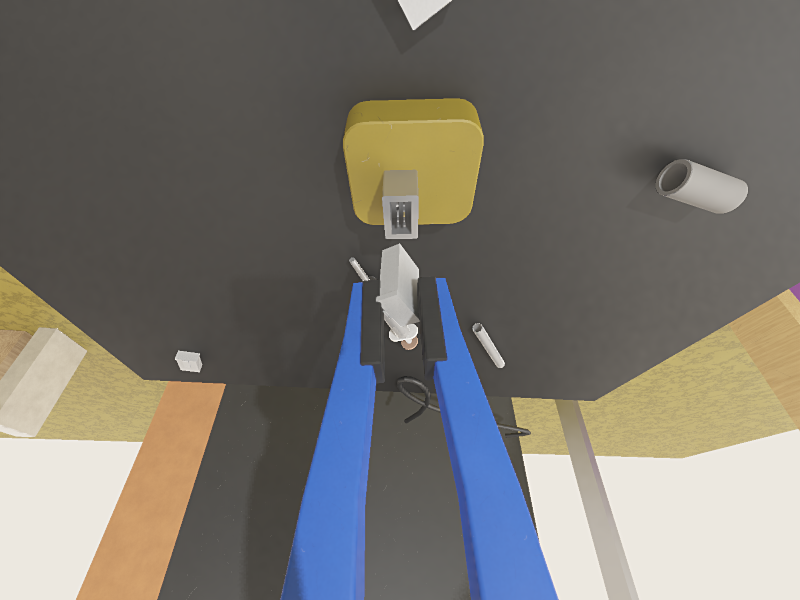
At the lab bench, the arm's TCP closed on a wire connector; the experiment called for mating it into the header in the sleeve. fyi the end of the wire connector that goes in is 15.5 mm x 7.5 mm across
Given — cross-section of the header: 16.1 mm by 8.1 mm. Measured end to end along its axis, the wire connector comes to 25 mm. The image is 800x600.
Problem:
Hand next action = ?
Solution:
Twist the wire connector 28 deg clockwise, as seen from its tail end. Shift the wire connector 8.8 mm toward the viewer. Then slide it straight in.
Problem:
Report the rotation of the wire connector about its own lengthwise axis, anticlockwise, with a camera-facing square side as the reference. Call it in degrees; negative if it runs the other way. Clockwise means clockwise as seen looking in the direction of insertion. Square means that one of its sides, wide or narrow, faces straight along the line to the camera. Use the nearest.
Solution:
31
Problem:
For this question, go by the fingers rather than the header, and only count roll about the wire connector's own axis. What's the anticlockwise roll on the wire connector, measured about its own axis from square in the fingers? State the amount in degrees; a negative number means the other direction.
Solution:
27
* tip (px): x=401, y=259
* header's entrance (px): x=401, y=218
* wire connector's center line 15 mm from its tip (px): x=399, y=289
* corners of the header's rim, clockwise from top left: x=389, y=202, x=411, y=201, x=411, y=233, x=391, y=234
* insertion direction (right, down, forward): [0.00, -0.81, 0.59]
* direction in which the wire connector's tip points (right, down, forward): [0.03, -0.79, 0.61]
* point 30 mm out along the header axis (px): x=400, y=278
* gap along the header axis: 13.3 mm
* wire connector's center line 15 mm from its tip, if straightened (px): x=401, y=290
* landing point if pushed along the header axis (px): x=401, y=235
